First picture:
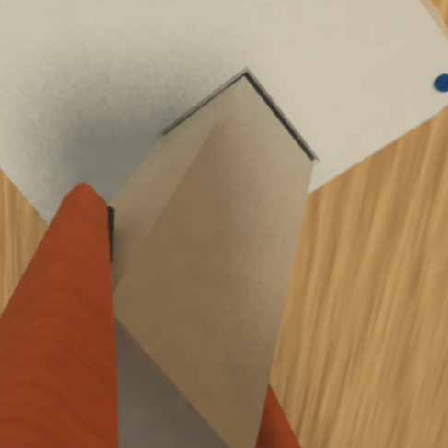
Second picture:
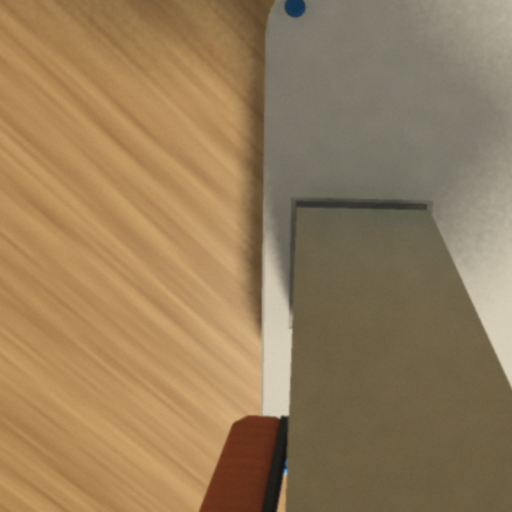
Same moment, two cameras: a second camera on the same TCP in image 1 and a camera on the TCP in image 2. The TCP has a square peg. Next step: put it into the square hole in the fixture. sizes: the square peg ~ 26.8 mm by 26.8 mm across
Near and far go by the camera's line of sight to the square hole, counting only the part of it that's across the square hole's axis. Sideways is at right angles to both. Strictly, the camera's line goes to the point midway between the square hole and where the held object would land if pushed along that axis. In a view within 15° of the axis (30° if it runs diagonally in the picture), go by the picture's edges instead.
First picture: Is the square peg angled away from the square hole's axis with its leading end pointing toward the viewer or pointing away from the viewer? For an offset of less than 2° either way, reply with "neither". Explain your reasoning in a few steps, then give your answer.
Leading end at (234, 151)
50 mm back along its center line: (189, 243)
If it were straight, that would be at (189, 242)
The difference has a component of 0.8 px away from the viewer
At about 4.69 px/mm, that's 0.8 / 4.69 = 0.2 mm
Its tail end leans asin(0.2 / 50) = 0° that way
So: neither
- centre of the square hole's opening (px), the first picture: (236, 147)
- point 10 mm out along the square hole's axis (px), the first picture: (229, 162)
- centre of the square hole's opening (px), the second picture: (360, 265)
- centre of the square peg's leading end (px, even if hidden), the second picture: (361, 270)
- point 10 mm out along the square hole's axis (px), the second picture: (363, 283)
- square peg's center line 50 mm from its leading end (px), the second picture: (380, 387)
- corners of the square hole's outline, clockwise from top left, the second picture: (296, 202), (428, 205), (420, 324), (293, 324)
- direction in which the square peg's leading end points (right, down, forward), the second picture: [-0.14, -0.28, 0.95]
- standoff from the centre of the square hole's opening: 2.5 mm
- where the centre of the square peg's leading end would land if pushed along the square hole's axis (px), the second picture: (360, 265)
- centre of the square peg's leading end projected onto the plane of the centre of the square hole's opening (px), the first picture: (236, 147)
